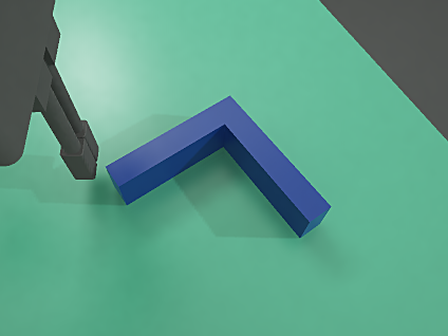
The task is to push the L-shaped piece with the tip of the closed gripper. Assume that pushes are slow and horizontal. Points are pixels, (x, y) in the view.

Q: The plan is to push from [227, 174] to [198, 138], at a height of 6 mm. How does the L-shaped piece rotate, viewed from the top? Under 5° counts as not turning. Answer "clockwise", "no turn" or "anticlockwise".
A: no turn
